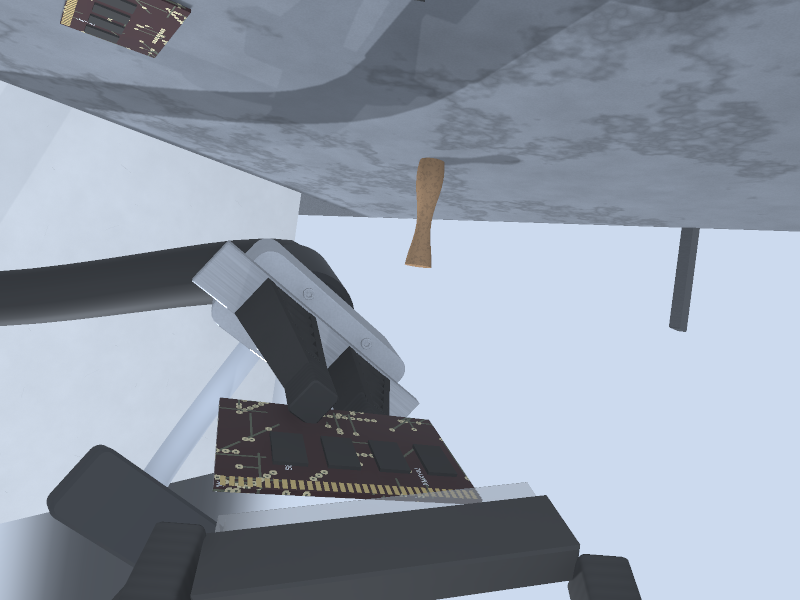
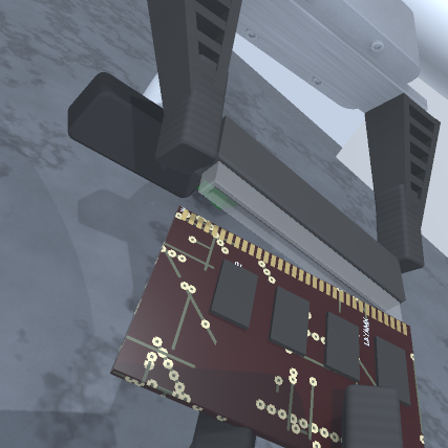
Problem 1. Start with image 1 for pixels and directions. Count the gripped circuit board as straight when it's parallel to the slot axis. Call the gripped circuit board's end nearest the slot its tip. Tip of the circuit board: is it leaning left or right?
Right.

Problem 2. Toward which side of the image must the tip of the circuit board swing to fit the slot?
Left

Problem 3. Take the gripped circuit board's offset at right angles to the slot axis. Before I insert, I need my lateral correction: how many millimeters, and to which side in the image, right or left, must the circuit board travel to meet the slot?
4.4 mm, right

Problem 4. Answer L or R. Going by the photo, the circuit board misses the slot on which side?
L
